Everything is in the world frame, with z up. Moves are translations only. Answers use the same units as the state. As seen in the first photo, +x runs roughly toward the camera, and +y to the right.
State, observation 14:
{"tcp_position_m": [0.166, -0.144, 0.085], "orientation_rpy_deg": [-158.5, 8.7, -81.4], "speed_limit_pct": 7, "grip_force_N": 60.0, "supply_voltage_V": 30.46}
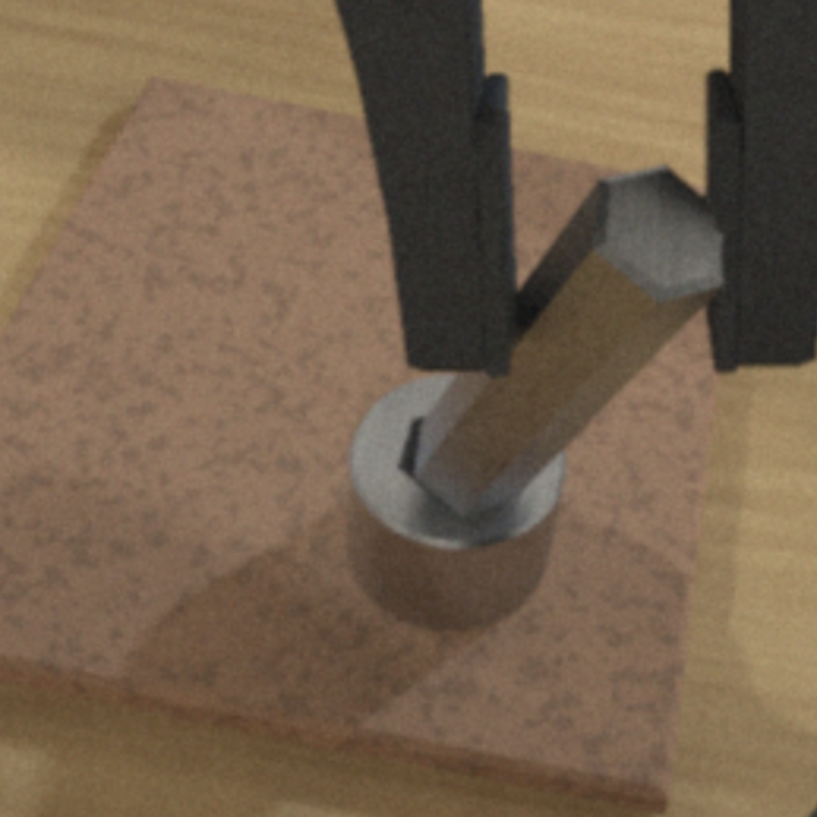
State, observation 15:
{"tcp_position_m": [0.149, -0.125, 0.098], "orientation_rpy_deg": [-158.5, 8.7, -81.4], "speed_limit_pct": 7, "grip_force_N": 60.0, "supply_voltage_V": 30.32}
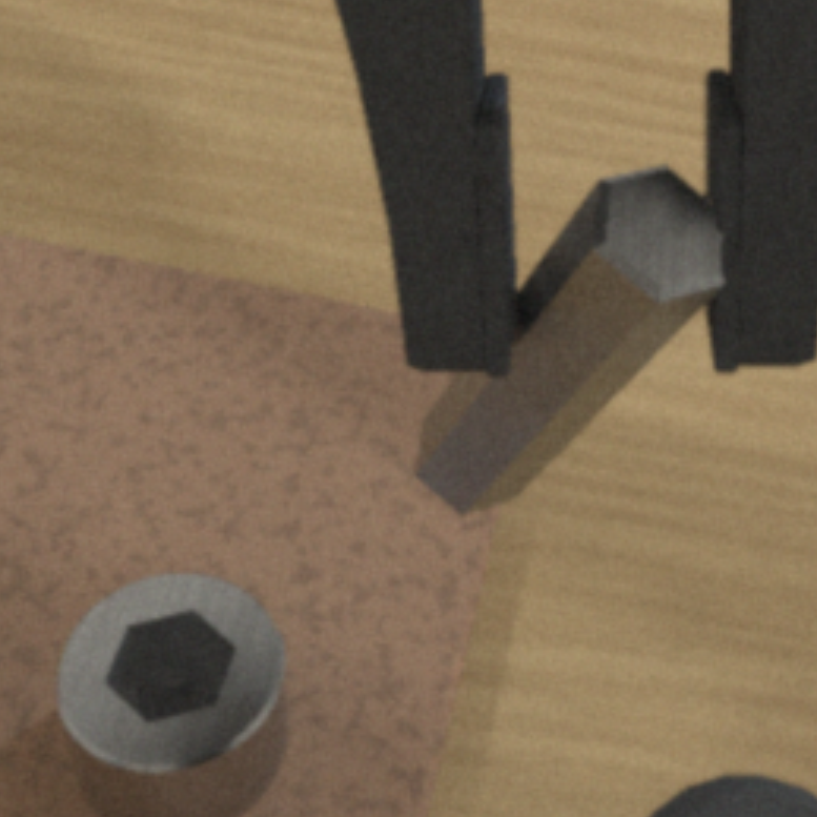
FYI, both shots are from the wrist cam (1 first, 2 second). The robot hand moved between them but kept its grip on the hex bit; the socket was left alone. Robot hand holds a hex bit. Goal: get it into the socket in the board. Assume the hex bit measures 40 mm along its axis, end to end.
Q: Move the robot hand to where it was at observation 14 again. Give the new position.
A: [0.166, -0.144, 0.085]
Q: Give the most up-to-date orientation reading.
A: [-158.5, 8.7, -81.4]
